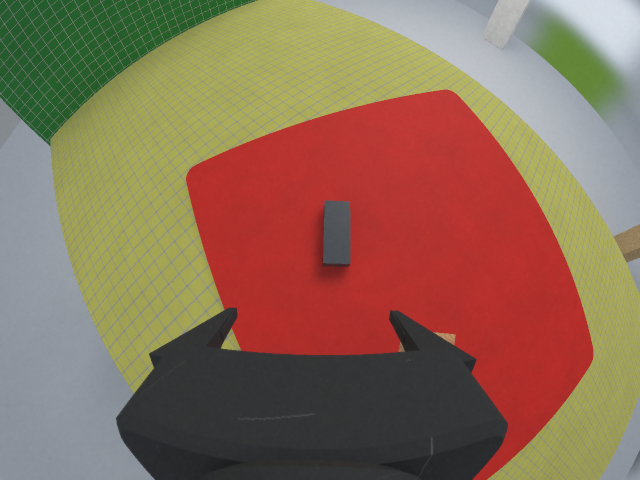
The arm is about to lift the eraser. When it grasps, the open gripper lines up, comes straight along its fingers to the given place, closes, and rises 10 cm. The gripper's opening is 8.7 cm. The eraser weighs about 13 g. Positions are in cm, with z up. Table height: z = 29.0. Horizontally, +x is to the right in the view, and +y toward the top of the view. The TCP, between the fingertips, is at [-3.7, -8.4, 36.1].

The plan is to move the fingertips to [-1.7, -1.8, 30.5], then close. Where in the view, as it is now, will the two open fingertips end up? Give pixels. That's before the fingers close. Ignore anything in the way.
[285, 234] and [388, 237]

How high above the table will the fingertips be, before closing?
1.5 cm

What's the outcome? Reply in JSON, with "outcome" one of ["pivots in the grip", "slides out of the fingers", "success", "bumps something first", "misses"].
{"outcome": "misses"}

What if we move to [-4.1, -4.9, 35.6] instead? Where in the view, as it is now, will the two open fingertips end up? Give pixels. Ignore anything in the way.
[237, 254] and [378, 257]

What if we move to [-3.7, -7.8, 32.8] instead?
[251, 305] and [375, 307]

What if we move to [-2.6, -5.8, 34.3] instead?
[264, 273] and [396, 275]
